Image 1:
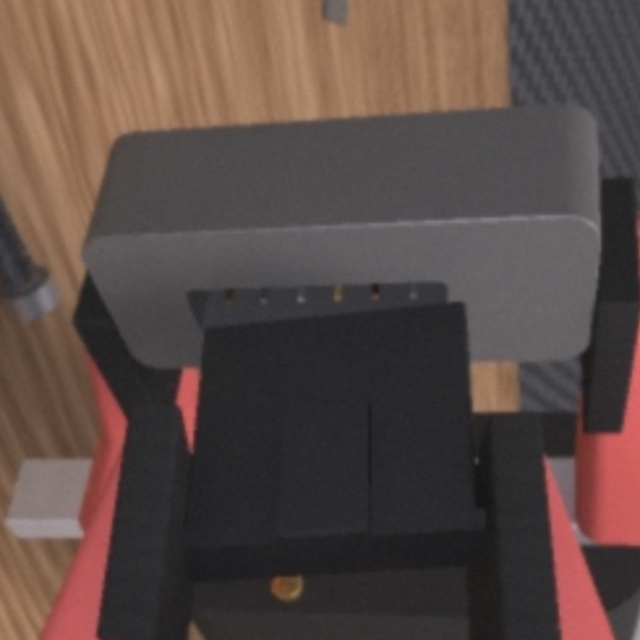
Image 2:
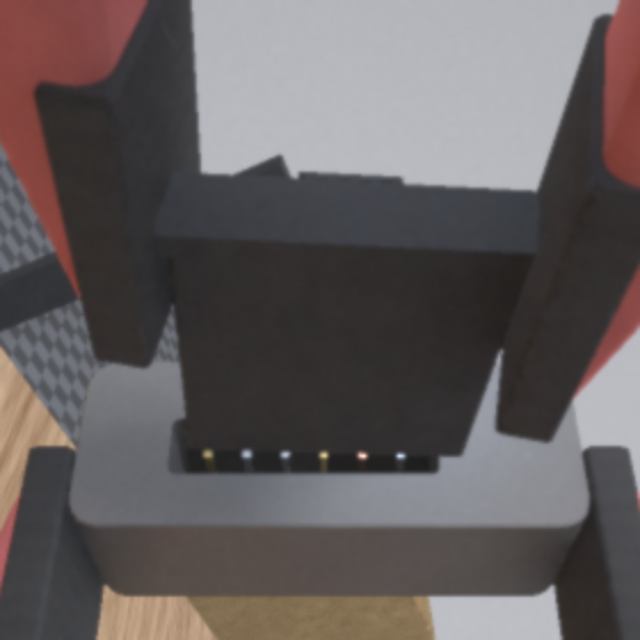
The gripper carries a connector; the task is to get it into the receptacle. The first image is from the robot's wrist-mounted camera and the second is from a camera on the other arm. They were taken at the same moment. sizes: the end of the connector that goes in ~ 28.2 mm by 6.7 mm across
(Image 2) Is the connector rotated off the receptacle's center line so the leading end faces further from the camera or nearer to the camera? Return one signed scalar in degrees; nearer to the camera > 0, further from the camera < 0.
0

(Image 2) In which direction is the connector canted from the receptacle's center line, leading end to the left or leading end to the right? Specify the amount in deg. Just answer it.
4° left

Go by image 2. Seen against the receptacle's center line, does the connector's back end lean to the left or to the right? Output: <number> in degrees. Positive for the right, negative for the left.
4

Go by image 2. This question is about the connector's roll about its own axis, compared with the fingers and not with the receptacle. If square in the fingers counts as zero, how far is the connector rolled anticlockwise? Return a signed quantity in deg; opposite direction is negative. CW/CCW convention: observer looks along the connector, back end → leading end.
11

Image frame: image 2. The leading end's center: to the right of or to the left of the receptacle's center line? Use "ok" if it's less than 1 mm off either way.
Right

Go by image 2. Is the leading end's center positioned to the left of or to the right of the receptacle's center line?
Right
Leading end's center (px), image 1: x=336, y=333
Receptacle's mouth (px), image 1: x=317, y=309
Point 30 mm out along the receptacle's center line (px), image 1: x=285, y=549
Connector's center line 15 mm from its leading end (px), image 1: x=333, y=448
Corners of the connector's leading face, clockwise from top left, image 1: x=203, y=326, x=465, y=298, x=469, y=340, x=219, y=365
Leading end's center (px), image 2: x=326, y=428
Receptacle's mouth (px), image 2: x=304, y=445
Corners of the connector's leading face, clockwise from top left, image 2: x=191, y=398, x=457, y=407, x=463, y=458, x=187, y=451
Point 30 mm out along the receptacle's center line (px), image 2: x=294, y=215
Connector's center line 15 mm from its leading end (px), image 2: x=339, y=326
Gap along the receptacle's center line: 3.3 mm
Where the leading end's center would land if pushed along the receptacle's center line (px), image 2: x=326, y=447
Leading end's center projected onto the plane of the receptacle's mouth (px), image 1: x=339, y=309

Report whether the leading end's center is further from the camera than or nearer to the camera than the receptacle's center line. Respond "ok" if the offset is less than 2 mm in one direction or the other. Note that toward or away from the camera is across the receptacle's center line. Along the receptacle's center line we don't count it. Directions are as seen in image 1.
ok
